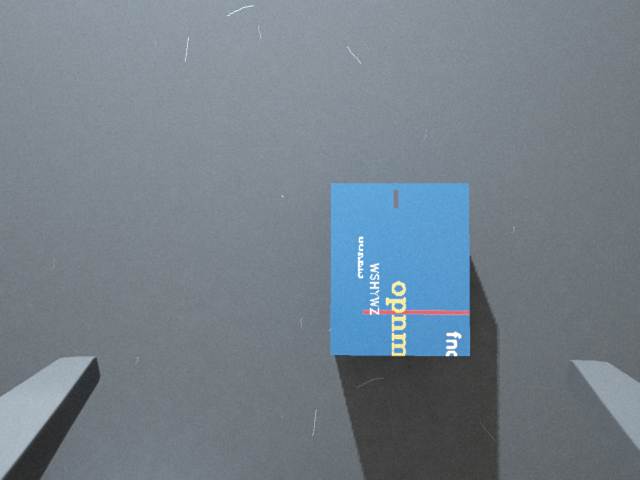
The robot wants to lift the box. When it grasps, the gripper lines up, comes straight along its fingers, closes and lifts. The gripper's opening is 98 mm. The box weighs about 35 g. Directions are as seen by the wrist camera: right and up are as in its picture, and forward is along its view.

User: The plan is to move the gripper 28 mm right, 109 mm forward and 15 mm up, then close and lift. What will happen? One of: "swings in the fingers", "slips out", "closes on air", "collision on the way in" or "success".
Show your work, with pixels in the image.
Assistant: Open fingertips: (276, 268) and (510, 269)
Their height above the table: 24 mm
Way in: clear.
The fingers overlap it by 18 mm from their tips.
Width at the pads: 53 mm
Once gripped, the pads press on it head-on.
Weight: about 35 g
Center of mass: (393, 267)
The pads can hold that.
Answer: success

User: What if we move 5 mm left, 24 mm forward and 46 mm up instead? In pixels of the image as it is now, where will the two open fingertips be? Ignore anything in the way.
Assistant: (120, 165) and (503, 165)

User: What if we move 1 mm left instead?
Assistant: (91, 366) and (560, 370)

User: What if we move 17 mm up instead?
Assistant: (98, 285) and (567, 287)

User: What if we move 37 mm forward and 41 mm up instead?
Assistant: (154, 190) and (504, 191)

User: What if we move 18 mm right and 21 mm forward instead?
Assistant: (203, 346) and (598, 349)

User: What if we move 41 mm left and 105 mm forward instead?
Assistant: (108, 304) and (344, 305)
